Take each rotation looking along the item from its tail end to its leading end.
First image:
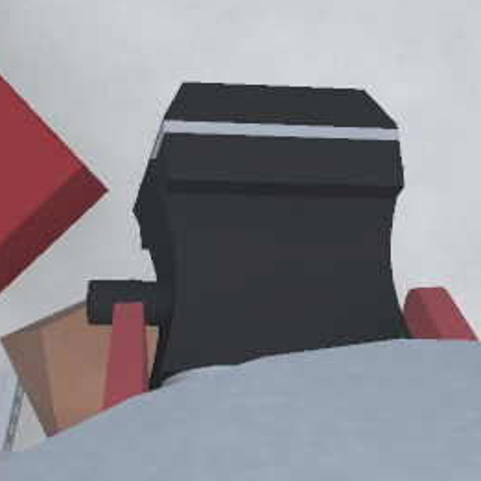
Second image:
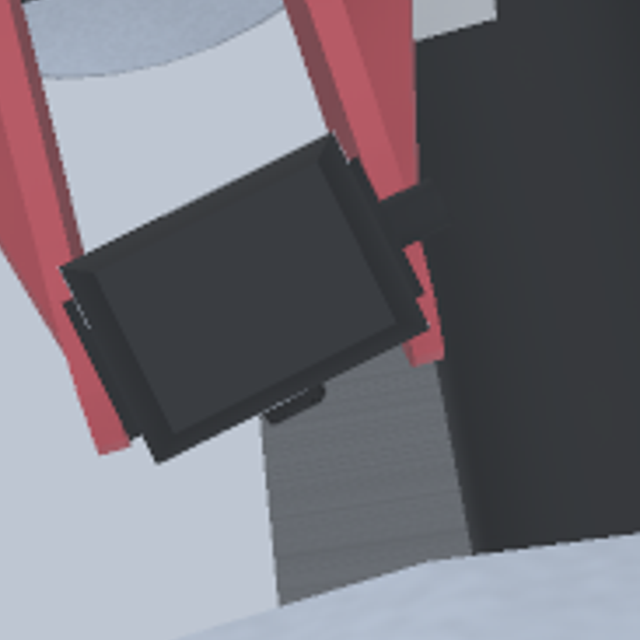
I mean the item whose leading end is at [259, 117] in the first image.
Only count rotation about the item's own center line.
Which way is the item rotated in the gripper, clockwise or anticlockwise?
Clockwise
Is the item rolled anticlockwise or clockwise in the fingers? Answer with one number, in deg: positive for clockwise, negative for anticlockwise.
10.6
